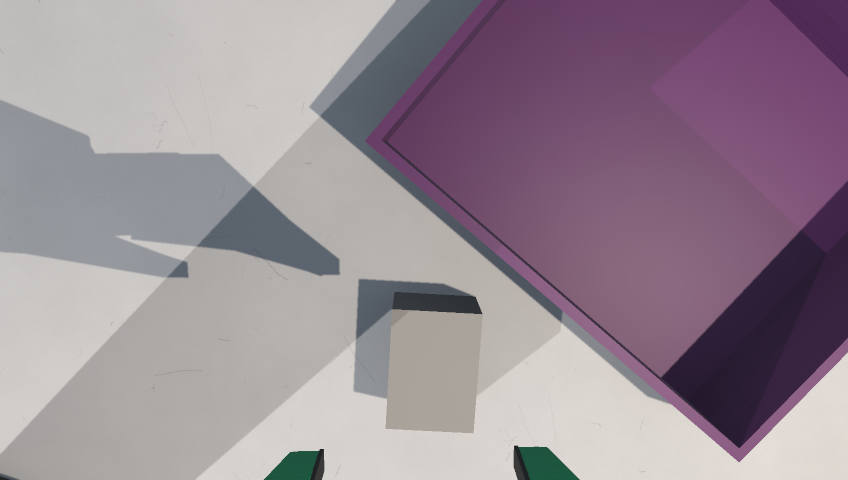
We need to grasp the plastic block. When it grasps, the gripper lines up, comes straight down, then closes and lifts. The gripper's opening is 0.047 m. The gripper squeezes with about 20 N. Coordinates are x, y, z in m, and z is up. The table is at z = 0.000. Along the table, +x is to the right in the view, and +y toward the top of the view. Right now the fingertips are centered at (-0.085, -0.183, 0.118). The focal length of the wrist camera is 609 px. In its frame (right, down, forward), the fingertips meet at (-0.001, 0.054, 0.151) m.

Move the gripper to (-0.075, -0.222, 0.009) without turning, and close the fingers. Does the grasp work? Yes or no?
No
